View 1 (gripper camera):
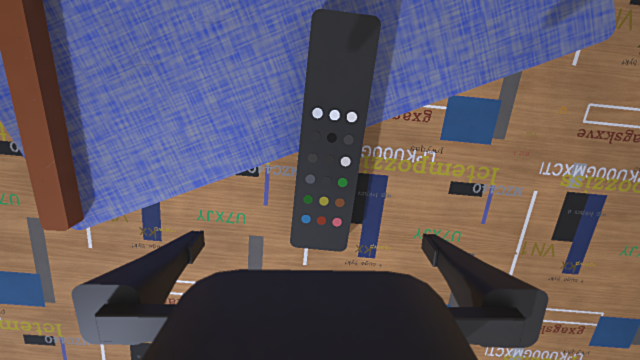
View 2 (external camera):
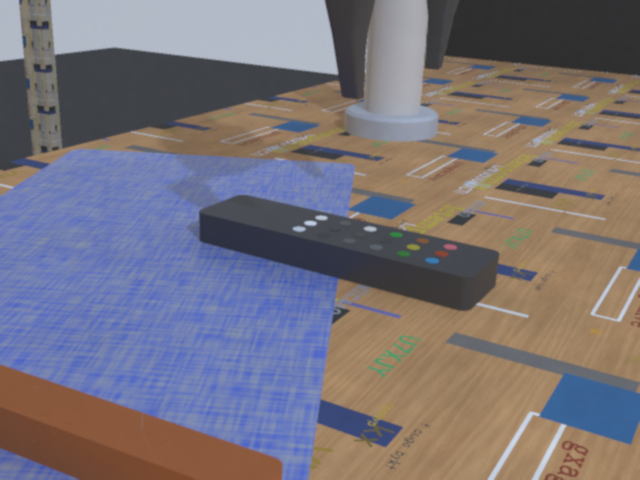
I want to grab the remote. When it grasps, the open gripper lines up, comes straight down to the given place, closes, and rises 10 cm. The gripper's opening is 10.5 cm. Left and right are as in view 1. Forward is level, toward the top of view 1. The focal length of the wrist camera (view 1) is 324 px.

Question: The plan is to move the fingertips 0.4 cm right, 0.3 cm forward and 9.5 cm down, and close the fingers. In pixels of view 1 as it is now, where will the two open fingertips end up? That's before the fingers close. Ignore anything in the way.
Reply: [250, 176] and [388, 179]

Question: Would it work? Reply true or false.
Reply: true

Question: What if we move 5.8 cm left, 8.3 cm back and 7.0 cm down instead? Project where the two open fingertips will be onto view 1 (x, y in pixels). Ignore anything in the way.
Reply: [169, 294] and [308, 296]

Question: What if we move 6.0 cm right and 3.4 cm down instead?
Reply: [327, 210] and [506, 213]

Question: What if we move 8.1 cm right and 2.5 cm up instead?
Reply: [383, 264] and [635, 267]

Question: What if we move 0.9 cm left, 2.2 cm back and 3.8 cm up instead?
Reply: [154, 333] and [424, 335]
